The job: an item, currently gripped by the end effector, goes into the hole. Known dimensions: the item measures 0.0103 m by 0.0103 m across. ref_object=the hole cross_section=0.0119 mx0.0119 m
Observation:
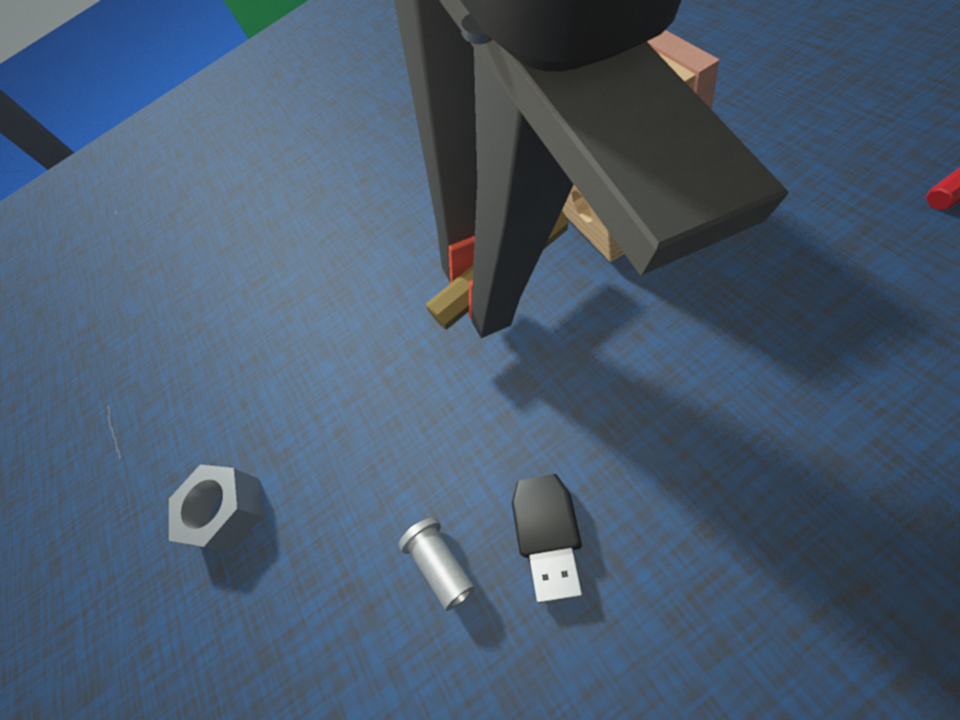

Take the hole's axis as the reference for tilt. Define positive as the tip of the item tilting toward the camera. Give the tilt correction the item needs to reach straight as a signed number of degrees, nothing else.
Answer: 6.9

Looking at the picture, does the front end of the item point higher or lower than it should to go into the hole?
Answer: higher

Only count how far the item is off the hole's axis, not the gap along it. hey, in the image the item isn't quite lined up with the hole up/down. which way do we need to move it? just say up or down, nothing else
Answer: down

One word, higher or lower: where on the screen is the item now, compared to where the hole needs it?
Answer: higher

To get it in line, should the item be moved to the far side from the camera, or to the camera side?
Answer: To the far side from the camera, 3 mm.
